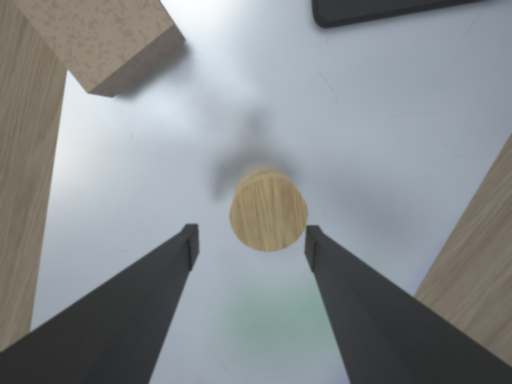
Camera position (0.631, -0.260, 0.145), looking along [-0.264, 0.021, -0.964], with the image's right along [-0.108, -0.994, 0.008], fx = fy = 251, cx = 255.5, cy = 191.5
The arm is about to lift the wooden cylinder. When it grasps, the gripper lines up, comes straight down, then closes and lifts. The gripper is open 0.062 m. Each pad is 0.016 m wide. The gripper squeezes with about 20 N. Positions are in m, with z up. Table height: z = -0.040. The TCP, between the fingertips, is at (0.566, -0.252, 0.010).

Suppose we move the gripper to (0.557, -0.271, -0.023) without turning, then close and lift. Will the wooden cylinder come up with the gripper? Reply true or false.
false

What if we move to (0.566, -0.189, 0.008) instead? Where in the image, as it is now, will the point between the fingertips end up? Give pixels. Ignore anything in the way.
(149, 248)

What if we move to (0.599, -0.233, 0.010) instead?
(212, 187)
